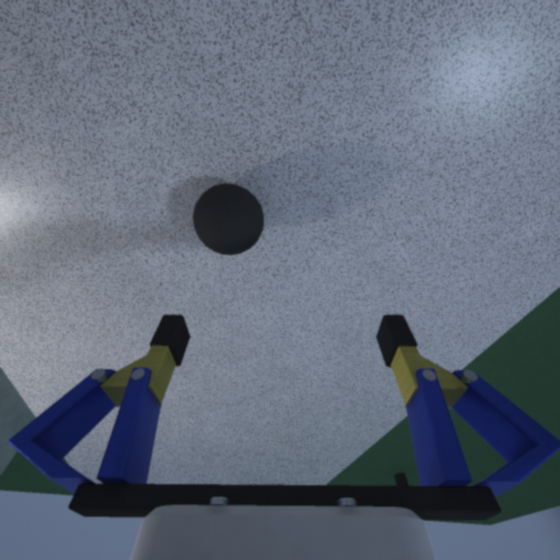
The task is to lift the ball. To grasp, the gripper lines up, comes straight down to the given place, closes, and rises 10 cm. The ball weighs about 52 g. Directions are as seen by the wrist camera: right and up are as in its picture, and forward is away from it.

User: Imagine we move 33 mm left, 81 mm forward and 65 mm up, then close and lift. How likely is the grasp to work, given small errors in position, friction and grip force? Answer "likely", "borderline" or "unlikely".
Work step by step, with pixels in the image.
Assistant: Open fingertips: (180, 226) and (299, 226)
Their height above the table: 30 mm
Way in: clear.
The fingers overlap it by 25 mm from their tips.
Width at the pads: 54 mm
Once gripped, the pads press on it about 10° from head-on.
Weight: about 52 g
Center of mass: (229, 220), 4 mm horizontally from the middle of where it's gripped
The pads can hold that.
Answer: likely

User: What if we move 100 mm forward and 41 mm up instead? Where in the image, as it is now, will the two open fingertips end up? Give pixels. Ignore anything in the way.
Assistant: (227, 259) and (336, 259)

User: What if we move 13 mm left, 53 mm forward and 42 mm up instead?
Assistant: (194, 252) and (331, 252)

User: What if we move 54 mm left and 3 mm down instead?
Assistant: (78, 332) and (268, 332)

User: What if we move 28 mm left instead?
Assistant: (131, 326) and (322, 326)
